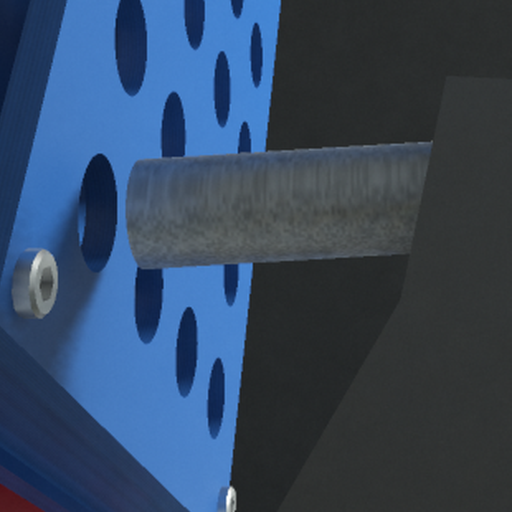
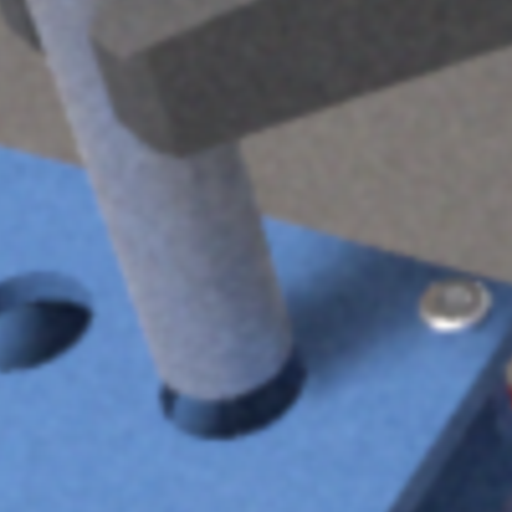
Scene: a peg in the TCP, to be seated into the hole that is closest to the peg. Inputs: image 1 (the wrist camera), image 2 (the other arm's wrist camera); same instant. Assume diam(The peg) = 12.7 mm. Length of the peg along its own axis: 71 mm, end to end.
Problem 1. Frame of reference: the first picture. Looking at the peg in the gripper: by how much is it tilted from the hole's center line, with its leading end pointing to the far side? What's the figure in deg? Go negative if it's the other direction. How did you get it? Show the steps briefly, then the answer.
Leading end at [143, 214]
20 mm back along its center line: [316, 203]
If it were straight, that would be at [317, 214]
The difference has a component of 0.5 px to the near side
At about 1.09 px/mm, that's 0.5 / 1.09 = 0.5 mm
Its rear end leans asin(0.5 / 20) = 1° that way, so its leading end points to the far side
=> 1
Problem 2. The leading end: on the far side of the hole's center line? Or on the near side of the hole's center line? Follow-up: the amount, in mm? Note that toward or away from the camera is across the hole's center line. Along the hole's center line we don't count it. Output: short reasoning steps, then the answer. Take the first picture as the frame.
The first picture: leading end at [143, 214], hole at [99, 212]
The second picture: leading end at [223, 344], hole at [233, 384]
Let g be the gap along the axis, d the offset away from the first picture's camera, and s the offset downward in the first picture
s ≈ 0.1 mm
In the first picture it looks 4.9 mm out along the axis: 0.95 g + 0.31 d = 4.9
In the second picture it looks 0.2 mm across the axis (right is positive): -0.95 d + 0.31 s = 0.2
Solving: g = 5.2 mm, d = -0.2 mm
=> near side, 0.2 mm
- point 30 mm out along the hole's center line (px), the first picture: [359, 213]
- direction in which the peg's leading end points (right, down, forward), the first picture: [-1.00, 0.06, 0.01]
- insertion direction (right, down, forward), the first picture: [-1.00, 0.00, -0.01]
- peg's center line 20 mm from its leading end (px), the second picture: [174, 188]
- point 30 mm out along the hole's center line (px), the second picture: [154, 136]
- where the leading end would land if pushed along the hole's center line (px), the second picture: [235, 383]
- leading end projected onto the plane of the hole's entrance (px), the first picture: [98, 214]
